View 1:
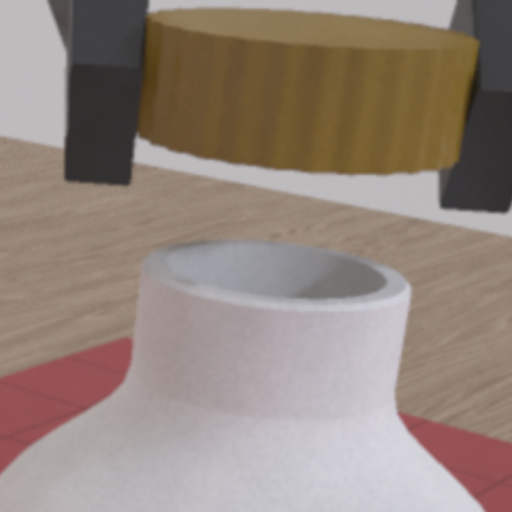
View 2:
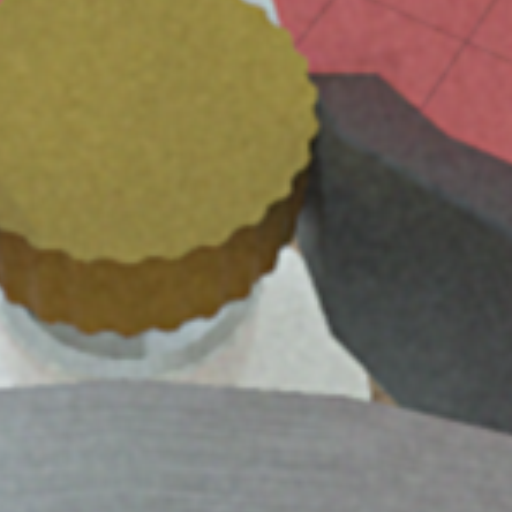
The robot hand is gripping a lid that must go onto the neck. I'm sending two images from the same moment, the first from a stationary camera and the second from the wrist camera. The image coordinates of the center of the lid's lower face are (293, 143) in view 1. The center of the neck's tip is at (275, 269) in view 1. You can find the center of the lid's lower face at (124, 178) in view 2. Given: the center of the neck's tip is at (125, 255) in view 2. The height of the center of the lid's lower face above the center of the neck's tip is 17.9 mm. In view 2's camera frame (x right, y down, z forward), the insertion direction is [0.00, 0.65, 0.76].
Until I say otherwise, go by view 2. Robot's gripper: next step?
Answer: It's lined up and straight, so guide it straight on.
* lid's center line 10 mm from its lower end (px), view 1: (303, 69)
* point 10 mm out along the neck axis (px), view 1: (284, 200)
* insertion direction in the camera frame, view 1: [-0.04, 0.92, 0.39]
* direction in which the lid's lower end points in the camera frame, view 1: [-0.05, 0.92, 0.38]
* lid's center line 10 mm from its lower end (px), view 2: (124, 128)
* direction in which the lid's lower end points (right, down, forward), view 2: [0.01, 0.65, 0.76]
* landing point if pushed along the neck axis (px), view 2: (124, 257)
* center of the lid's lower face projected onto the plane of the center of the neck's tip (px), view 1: (275, 269)

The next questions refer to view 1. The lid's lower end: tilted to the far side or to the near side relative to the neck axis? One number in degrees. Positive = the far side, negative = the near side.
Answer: 0
